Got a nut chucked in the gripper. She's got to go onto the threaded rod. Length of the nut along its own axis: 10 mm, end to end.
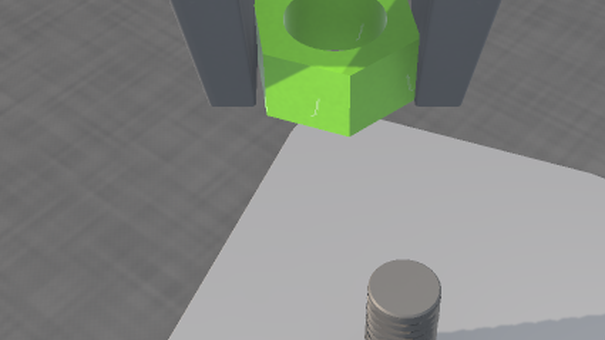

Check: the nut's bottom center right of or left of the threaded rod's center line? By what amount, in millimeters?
Left, 11.2 mm
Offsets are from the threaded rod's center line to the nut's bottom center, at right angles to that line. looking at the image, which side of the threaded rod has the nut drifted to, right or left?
left
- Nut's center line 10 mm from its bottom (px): [335, 19]
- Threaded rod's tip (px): [404, 286]
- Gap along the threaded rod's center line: 37.1 mm
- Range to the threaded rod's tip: 15.1 cm
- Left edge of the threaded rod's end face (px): [368, 285]
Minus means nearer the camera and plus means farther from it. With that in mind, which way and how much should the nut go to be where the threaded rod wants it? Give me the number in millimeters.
-5.3 mm
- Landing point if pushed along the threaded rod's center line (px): [335, 257]
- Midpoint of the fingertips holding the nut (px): [335, 48]
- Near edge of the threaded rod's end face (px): [404, 316]
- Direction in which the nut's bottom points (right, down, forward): [0.00, 0.66, 0.75]
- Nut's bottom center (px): [335, 80]
